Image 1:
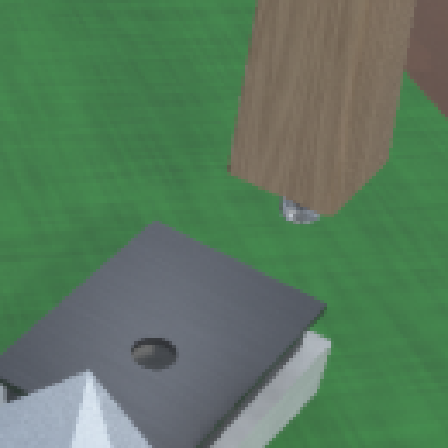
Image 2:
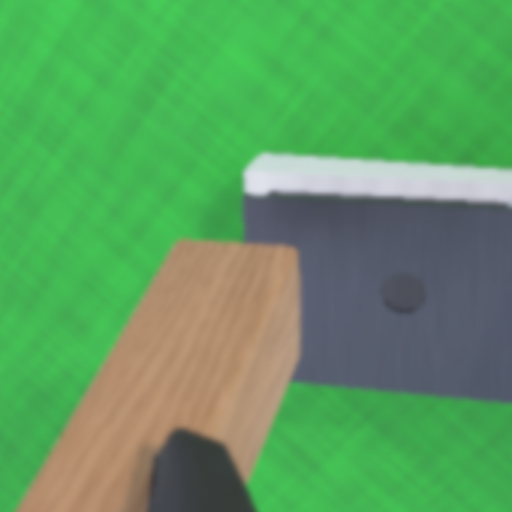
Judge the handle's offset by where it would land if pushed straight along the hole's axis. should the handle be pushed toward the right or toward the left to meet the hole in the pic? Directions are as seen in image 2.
toward the right
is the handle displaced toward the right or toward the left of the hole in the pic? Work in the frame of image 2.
toward the left
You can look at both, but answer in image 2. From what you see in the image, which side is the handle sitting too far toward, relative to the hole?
The left
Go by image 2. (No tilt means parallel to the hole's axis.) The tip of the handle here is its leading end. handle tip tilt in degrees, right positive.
-2
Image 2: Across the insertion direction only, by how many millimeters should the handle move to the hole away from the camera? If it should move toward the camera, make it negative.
+3.5 mm
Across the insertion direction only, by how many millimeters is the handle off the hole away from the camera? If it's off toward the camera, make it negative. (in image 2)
-3.5 mm
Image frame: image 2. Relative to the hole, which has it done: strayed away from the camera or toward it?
toward
